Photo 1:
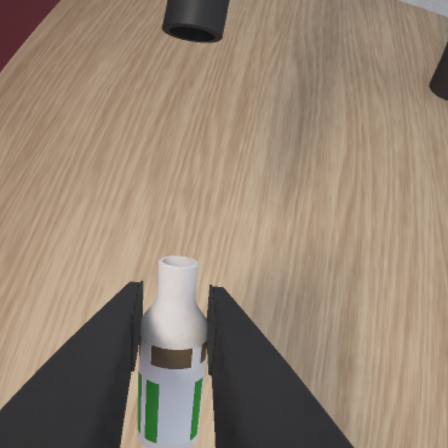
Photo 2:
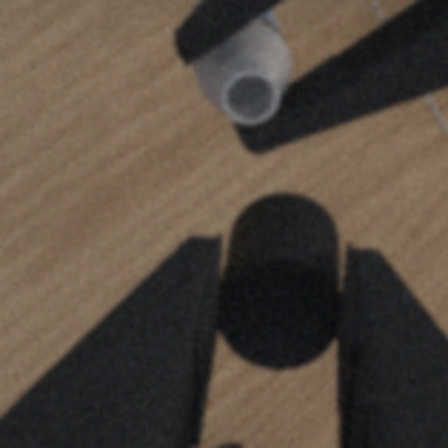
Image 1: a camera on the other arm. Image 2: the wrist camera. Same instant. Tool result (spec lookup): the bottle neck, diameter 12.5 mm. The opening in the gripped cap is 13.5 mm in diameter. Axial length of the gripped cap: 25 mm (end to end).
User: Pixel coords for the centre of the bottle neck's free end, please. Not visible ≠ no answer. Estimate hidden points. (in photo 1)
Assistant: (178,261)
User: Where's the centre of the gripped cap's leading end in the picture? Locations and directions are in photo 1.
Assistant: (192,34)
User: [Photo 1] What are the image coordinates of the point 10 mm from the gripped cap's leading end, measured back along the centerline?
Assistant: (197,4)
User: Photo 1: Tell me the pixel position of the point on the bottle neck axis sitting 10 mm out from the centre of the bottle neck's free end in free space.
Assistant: (181,230)
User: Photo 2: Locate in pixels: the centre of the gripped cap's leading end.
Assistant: (284,242)
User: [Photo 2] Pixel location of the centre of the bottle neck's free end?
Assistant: (250,97)
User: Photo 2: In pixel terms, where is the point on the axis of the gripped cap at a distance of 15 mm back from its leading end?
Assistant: (281,283)
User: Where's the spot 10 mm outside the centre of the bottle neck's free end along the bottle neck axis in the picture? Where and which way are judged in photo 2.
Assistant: (254,112)
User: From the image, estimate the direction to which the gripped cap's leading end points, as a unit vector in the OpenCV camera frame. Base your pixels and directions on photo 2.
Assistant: [-0.04, -0.51, 0.86]
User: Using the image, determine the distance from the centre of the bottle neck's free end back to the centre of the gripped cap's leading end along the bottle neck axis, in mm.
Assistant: 70.2
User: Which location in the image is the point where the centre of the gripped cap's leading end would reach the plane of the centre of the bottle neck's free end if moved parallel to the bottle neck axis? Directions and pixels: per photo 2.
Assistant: (250,106)
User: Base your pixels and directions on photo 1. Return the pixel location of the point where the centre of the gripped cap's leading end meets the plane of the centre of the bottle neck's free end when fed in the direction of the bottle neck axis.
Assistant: (173,260)
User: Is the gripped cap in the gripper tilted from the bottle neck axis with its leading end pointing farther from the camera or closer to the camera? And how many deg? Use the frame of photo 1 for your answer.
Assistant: 6 deg closer
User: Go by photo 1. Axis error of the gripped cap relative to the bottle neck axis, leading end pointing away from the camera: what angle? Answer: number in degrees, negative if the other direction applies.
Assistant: -6
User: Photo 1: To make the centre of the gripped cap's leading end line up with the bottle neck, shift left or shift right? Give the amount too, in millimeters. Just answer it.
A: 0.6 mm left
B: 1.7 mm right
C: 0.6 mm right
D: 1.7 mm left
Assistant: B
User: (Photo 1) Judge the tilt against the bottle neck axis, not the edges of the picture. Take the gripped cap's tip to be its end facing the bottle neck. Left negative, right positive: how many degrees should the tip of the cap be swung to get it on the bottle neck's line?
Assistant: 5°
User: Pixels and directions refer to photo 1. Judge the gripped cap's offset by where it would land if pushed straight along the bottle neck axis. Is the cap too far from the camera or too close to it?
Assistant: Too far from the camera, by 1.1 mm.
